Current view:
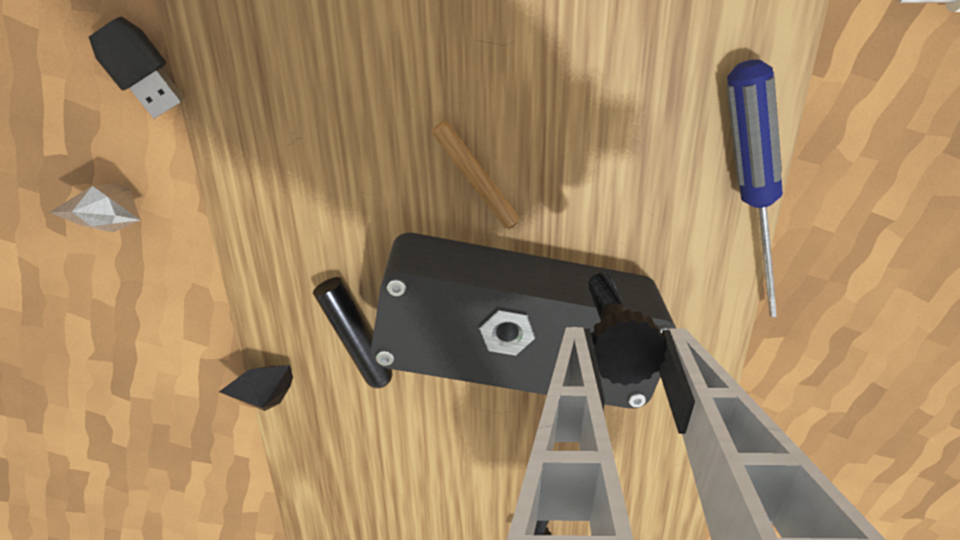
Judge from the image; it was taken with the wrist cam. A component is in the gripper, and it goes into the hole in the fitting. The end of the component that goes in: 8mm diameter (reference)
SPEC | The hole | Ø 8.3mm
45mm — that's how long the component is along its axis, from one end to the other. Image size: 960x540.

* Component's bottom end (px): (600, 283)
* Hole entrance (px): (507, 334)
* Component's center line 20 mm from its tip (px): (611, 310)
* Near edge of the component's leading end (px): (598, 272)
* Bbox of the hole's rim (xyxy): [495, 324, 519, 343]
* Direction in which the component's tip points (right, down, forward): [0.01, -0.38, 0.93]
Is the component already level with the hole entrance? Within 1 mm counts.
No
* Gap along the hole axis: 7.3 mm
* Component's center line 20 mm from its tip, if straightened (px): (610, 317)
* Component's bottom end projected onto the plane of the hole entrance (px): (596, 272)
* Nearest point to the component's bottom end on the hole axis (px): (508, 346)
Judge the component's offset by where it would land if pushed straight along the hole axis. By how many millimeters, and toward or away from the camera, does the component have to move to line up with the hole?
19.1 mm away from the camera.
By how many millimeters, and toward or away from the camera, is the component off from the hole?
19.1 mm toward the camera.
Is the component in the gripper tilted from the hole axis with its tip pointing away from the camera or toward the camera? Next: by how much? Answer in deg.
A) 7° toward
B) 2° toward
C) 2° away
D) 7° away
D
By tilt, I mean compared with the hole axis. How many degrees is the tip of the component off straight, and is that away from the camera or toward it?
7°, away from the camera
